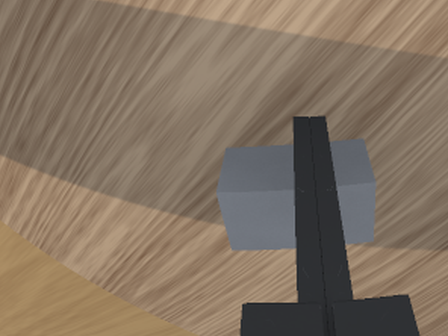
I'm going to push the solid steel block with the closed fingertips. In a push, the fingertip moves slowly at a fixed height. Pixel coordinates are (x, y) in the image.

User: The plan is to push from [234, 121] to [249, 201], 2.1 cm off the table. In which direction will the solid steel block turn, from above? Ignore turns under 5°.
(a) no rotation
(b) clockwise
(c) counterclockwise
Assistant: c
